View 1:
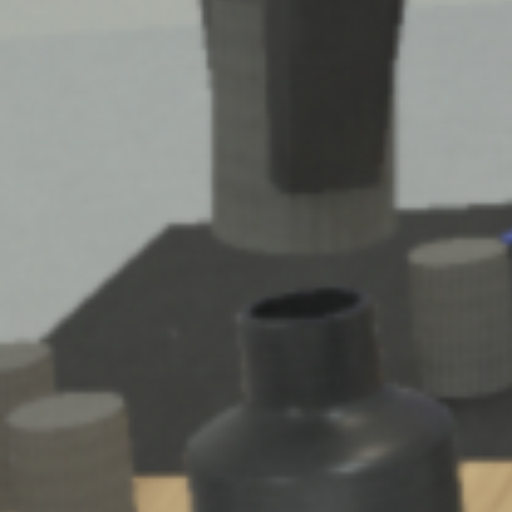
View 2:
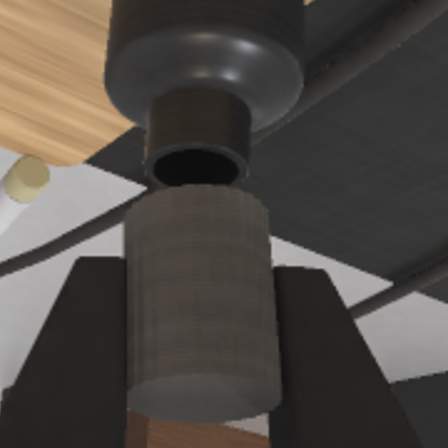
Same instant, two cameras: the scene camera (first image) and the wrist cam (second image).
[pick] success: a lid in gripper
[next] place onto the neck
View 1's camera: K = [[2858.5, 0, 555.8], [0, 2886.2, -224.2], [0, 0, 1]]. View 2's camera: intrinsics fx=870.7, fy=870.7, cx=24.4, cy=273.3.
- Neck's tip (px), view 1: (305, 305)
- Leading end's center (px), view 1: (305, 227)
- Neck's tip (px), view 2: (195, 171)
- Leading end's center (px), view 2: (194, 221)
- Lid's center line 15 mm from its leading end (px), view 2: (198, 315)
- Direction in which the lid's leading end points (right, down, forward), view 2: [0.05, -0.89, 0.44]
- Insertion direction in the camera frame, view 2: [0.13, -0.92, 0.37]
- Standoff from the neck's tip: 8.9 mm
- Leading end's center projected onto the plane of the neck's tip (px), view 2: (198, 168)
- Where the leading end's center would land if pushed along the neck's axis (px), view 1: (313, 304)
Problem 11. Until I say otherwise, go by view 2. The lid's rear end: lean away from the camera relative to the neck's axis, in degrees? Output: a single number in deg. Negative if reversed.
-4
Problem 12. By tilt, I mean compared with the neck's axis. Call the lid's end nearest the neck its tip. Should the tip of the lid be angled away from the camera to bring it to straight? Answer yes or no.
no
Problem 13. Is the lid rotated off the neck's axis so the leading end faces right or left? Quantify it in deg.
5 degrees left
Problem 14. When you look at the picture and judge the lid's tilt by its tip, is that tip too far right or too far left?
The tip is too far left.
